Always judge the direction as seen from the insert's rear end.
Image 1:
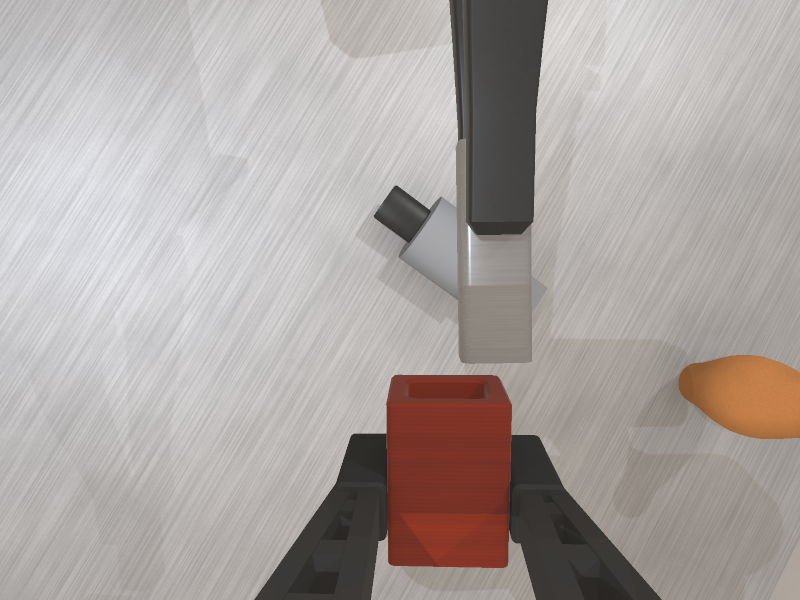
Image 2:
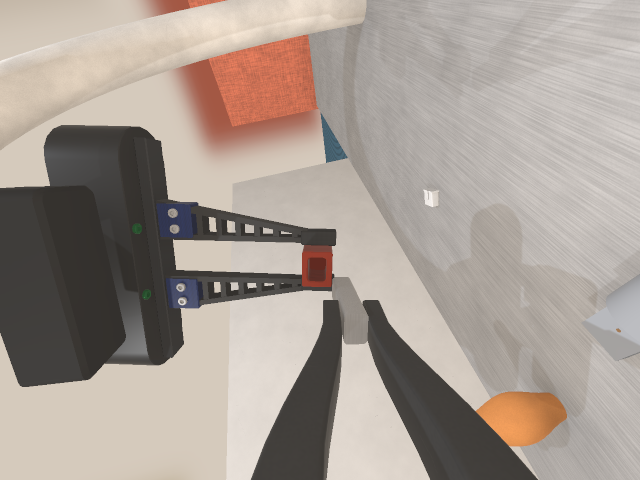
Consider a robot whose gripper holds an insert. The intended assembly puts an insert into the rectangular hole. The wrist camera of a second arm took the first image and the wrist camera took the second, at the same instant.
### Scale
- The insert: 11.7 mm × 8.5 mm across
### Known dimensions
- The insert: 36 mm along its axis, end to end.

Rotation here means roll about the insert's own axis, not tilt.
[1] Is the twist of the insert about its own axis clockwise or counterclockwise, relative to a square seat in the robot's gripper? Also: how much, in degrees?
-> 0.0 degrees
